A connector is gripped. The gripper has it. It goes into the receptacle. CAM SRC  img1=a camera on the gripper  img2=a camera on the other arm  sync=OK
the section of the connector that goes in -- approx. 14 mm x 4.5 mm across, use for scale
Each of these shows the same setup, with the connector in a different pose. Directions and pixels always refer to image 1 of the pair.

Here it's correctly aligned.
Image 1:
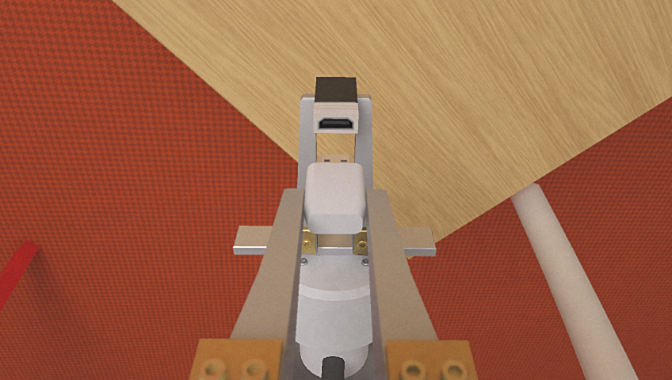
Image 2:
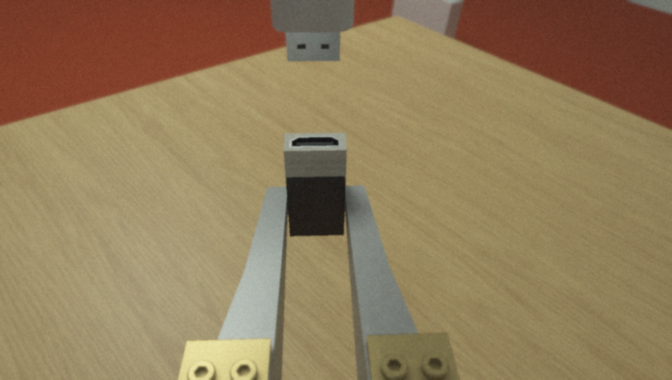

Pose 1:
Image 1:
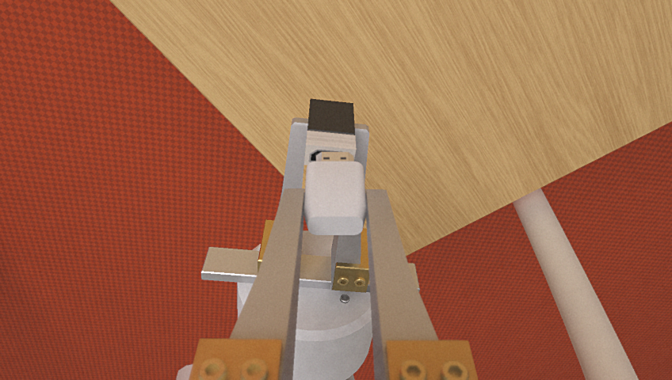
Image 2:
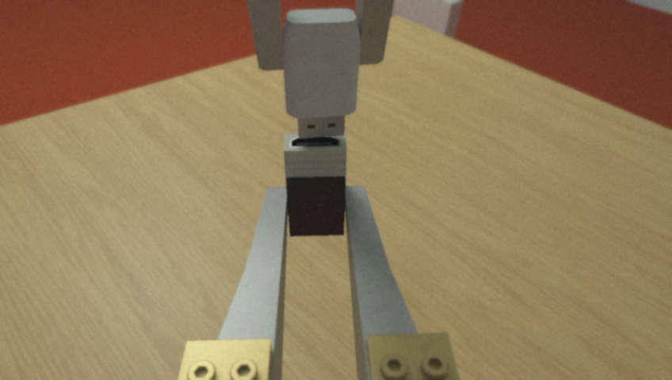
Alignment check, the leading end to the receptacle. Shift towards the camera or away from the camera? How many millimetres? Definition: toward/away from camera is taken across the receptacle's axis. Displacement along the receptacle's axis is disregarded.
1.8 mm away
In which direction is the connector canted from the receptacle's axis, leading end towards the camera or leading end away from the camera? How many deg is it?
3° towards
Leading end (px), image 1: (334, 156)
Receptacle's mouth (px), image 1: (329, 157)
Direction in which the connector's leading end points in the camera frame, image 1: [-0.01, -0.66, 0.75]

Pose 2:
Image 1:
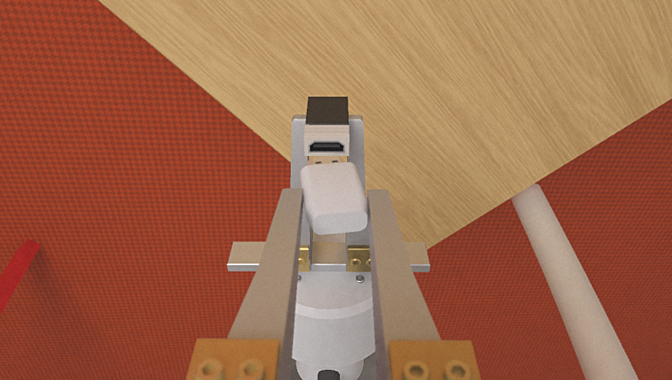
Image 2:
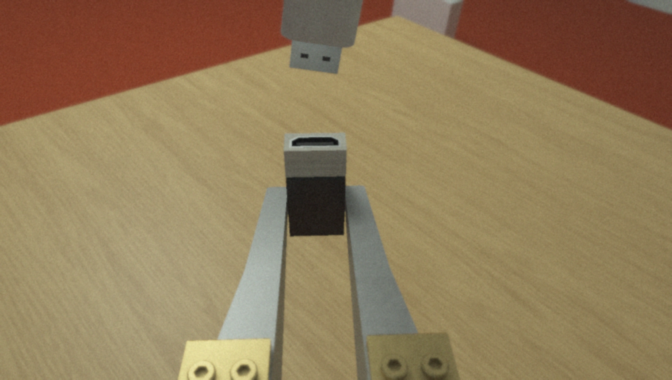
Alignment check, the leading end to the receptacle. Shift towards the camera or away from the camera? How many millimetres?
7.2 mm away
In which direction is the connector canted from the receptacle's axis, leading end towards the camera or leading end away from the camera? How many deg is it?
3° away
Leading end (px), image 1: (325, 161)
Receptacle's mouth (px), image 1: (326, 146)
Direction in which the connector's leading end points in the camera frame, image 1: [-0.15, -0.58, 0.80]

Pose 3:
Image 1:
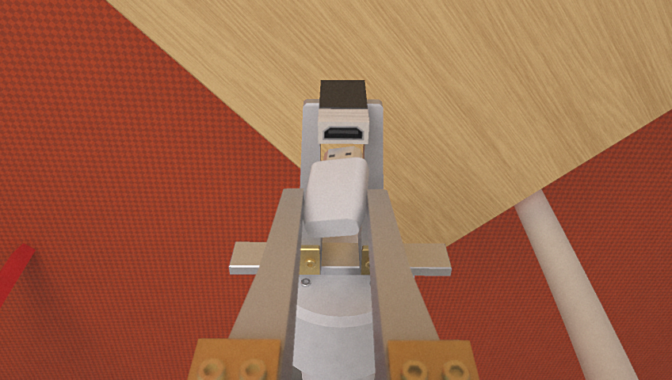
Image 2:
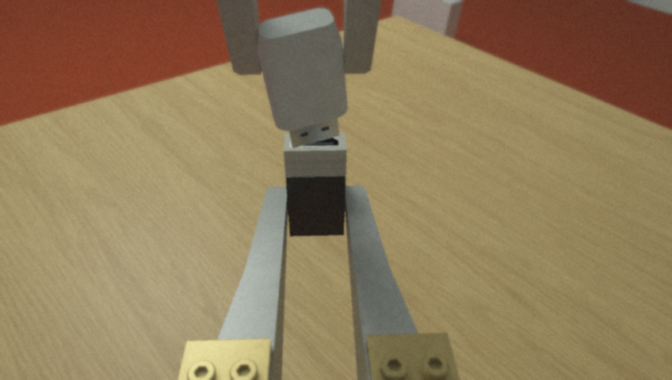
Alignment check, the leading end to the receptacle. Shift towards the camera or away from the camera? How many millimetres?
5.1 mm towards
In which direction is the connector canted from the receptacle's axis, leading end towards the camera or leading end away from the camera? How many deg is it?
9° towards
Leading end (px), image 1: (342, 151)
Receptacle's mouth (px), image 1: (343, 133)
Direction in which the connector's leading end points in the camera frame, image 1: [0.11, -0.73, 0.68]

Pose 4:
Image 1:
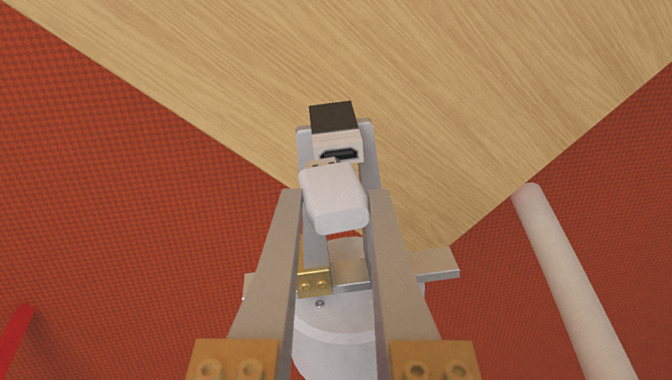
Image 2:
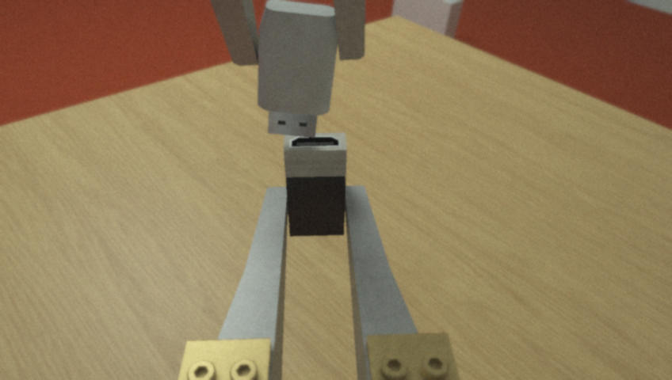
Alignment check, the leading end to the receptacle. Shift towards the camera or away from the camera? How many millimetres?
0.3 mm towards
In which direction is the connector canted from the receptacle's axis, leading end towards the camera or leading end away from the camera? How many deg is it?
1° away
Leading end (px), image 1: (321, 163)
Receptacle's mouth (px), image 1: (338, 154)
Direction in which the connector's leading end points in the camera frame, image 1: [-0.20, -0.54, 0.82]
